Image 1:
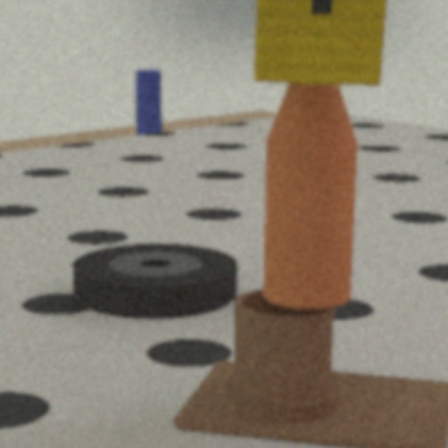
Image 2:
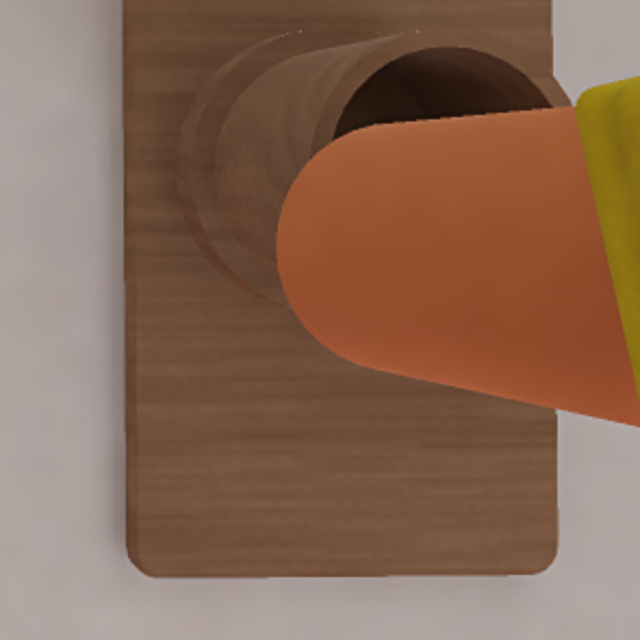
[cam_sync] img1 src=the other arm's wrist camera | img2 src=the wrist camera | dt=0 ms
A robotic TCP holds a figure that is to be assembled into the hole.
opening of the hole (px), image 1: (284, 301)
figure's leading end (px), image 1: (306, 297)
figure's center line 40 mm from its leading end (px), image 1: (313, 92)
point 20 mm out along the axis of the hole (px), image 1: (287, 206)
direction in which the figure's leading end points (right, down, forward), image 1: [-0.01, 0.94, 0.33]
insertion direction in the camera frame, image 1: [-0.01, 0.93, 0.36]
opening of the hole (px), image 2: (449, 167)
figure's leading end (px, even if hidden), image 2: (393, 246)
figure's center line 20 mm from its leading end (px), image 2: (577, 258)
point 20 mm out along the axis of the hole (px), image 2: (628, 163)
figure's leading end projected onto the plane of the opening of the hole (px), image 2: (372, 245)
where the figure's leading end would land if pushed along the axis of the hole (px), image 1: (306, 312)

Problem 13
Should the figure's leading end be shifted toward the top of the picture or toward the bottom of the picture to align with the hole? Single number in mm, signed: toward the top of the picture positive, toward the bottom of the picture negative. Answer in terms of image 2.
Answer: +5.8

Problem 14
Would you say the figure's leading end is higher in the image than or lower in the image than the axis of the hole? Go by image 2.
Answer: lower

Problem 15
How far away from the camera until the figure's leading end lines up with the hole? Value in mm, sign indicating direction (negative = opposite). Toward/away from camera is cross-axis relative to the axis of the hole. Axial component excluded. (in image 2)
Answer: +5.6

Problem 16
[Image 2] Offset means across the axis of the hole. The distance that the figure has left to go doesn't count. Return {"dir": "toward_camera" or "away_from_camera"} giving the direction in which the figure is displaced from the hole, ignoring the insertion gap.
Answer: {"dir": "toward_camera"}

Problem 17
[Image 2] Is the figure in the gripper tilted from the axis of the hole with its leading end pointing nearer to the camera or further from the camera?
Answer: nearer

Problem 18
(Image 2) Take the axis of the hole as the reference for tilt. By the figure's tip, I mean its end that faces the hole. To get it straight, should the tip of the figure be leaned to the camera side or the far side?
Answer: Lean it 2.0° to the far side.

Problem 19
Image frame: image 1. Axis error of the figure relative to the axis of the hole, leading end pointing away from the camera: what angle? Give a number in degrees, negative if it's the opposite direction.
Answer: -2.1

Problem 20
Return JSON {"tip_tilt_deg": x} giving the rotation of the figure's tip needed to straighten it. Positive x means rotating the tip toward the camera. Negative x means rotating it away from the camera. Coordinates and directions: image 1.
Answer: {"tip_tilt_deg": -2.1}
